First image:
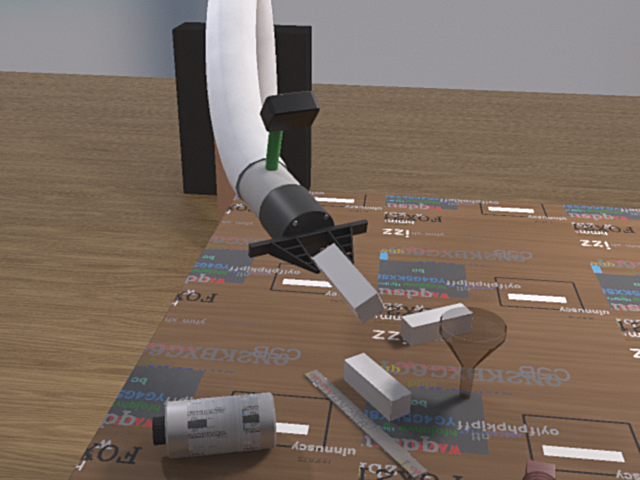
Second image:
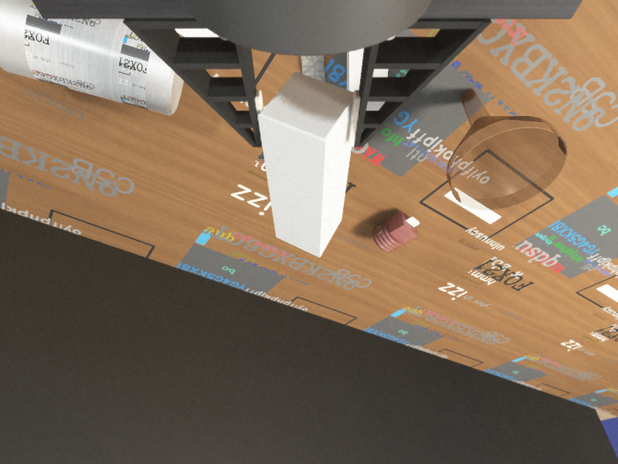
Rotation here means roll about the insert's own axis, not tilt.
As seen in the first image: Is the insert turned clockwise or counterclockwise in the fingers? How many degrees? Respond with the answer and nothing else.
Counterclockwise, 28°
